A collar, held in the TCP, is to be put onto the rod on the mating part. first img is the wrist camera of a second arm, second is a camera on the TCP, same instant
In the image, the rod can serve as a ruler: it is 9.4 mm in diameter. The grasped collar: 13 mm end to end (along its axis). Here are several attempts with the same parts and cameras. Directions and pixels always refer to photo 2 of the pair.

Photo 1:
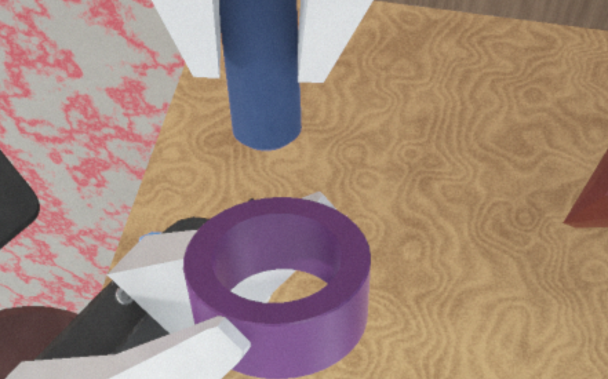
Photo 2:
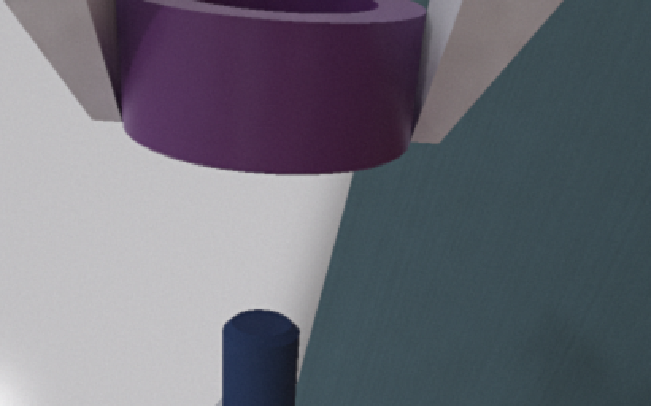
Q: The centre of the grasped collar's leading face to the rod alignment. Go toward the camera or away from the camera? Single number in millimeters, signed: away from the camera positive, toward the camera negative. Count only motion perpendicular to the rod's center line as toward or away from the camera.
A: 0.0
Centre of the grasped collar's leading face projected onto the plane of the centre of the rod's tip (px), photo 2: (261, 322)

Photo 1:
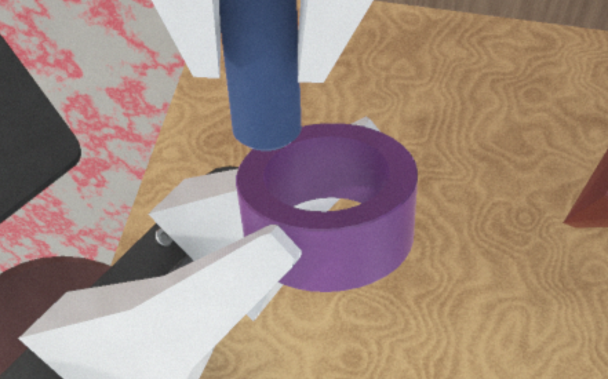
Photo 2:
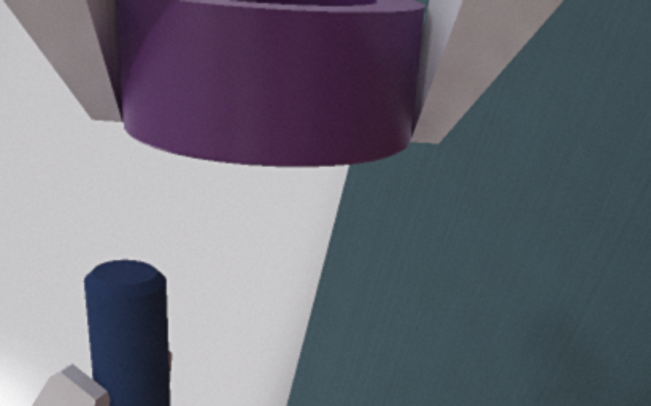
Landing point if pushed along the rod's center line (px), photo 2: (263, 277)

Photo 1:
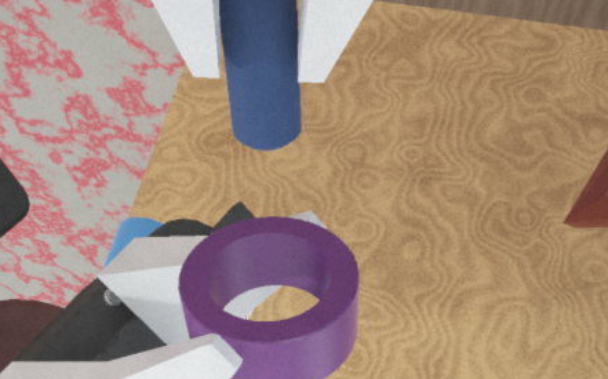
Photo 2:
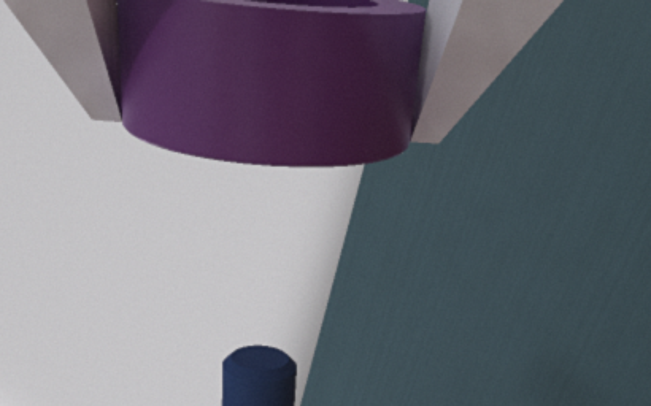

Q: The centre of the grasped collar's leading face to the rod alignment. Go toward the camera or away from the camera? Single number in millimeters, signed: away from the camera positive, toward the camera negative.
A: +1.9
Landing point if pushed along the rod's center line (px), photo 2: (260, 364)

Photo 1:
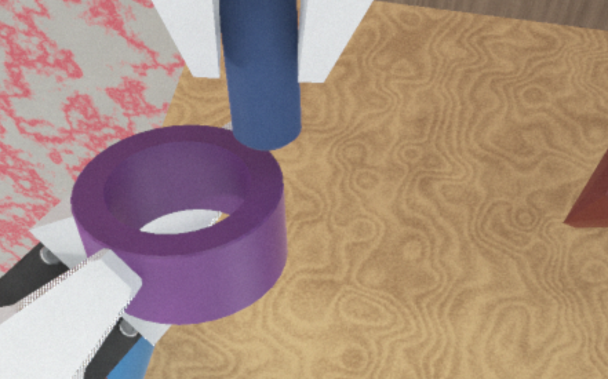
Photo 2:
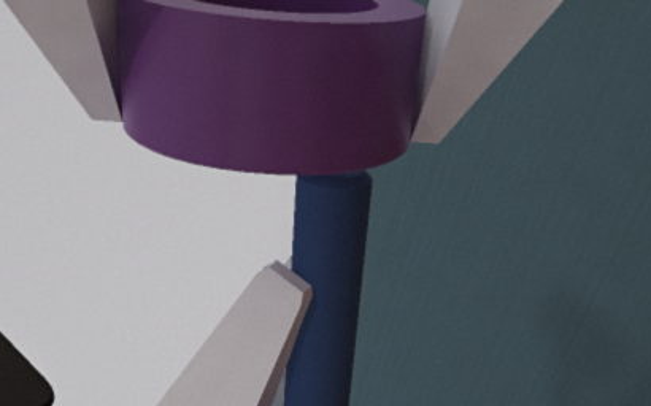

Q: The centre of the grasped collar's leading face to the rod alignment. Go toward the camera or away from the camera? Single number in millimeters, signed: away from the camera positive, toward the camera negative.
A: +10.8
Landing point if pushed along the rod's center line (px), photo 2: (266, 191)

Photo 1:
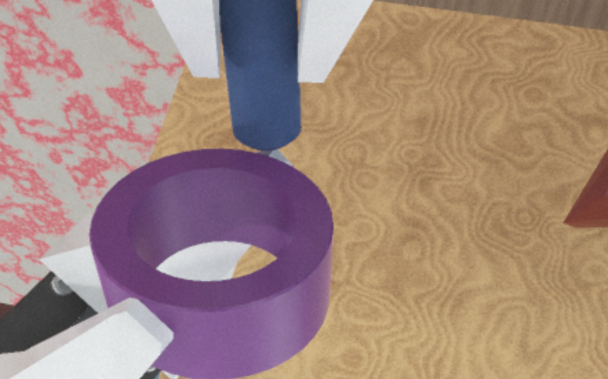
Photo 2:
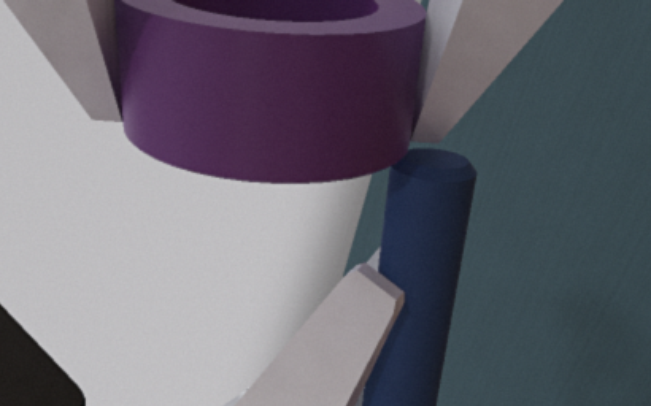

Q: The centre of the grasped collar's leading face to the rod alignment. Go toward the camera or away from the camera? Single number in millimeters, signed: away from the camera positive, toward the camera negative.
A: -0.6
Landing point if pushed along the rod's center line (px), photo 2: (268, 141)
